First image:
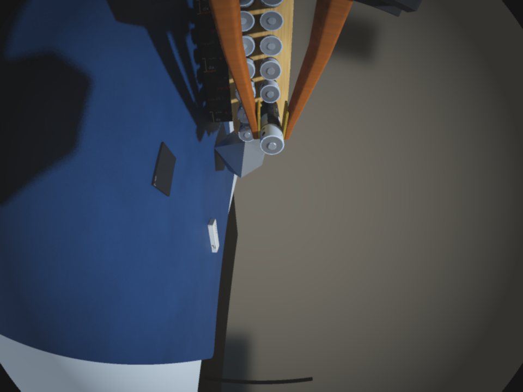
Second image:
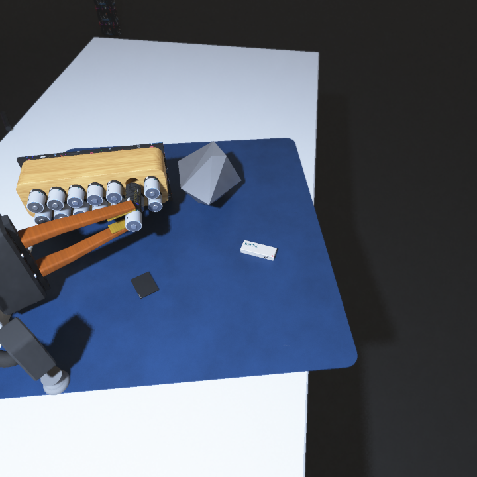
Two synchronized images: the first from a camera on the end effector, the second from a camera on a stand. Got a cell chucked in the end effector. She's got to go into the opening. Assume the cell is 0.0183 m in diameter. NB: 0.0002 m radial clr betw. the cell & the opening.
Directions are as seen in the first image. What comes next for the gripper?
It's lined up and straight, so push it straight in.
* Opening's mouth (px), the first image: (268, 106)
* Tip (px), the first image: (269, 109)
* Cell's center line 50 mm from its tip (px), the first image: (271, 135)
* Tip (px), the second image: (133, 187)
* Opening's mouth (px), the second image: (133, 183)
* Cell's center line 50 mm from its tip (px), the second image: (133, 216)
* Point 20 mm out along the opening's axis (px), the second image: (133, 194)
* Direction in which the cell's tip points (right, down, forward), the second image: [-0.18, -0.74, 0.65]
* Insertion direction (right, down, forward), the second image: [-0.18, -0.74, 0.65]
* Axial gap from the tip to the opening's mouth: 8.0 mm
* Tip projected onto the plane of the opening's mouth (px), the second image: (133, 183)
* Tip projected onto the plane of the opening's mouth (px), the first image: (269, 106)
